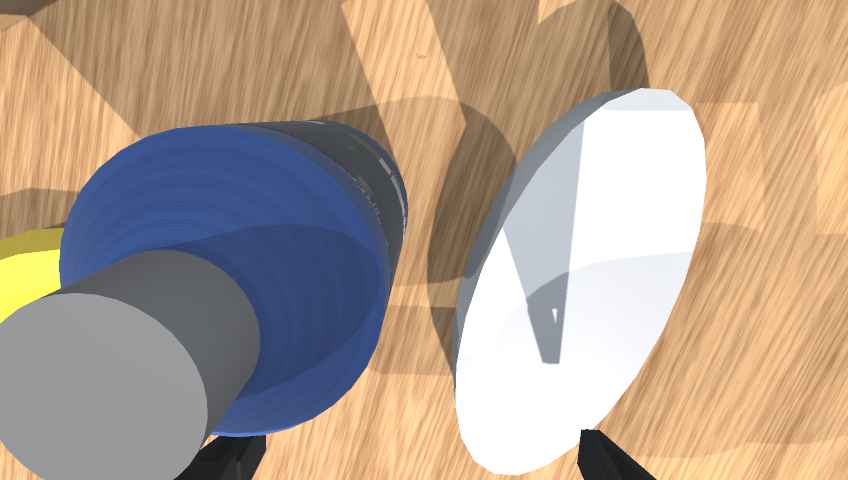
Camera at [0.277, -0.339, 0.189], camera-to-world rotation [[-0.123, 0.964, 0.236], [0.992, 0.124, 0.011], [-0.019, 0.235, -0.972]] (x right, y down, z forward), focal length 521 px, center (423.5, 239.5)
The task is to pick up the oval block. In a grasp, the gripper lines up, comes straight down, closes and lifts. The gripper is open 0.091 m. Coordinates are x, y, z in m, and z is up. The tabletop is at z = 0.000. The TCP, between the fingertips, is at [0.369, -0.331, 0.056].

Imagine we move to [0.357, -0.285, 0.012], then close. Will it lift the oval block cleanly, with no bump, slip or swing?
Yes.
